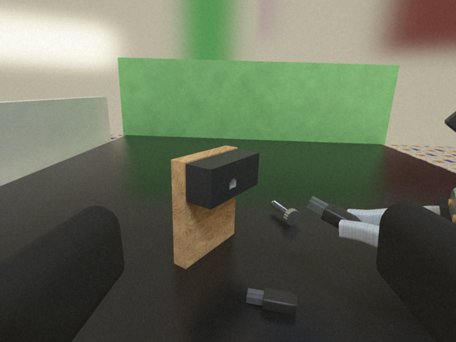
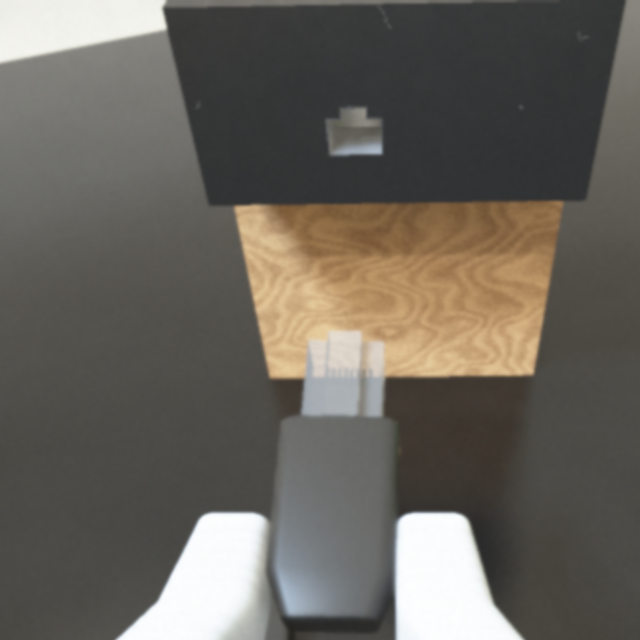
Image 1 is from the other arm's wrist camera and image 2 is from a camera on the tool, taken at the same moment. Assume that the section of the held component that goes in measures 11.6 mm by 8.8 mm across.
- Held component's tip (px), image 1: [309, 201]
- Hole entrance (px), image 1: [232, 184]
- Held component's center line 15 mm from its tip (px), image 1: [325, 210]
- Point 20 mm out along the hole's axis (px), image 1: [249, 188]
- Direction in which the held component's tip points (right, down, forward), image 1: [-0.77, -0.44, 0.45]
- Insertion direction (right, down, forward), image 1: [-0.83, -0.18, 0.53]
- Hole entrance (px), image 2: [355, 137]
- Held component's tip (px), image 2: [347, 353]
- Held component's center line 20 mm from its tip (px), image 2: [340, 465]
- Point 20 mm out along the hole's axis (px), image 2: [351, 178]
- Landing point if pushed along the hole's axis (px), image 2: [364, 134]
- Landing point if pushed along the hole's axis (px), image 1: [234, 183]

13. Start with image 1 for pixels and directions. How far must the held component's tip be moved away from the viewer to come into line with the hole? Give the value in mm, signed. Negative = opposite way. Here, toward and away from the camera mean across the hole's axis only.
-2

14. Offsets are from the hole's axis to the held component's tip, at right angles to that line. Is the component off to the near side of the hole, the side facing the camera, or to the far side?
far

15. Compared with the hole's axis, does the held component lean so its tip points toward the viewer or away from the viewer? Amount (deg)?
5° toward

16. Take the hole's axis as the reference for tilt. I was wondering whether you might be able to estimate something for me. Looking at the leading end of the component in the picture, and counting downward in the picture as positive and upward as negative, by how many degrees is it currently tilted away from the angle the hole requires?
-15°

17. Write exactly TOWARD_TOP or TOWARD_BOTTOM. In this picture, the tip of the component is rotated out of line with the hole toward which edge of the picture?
TOWARD_TOP

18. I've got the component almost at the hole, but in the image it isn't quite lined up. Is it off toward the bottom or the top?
top

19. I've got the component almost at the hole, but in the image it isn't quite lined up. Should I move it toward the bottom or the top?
bottom
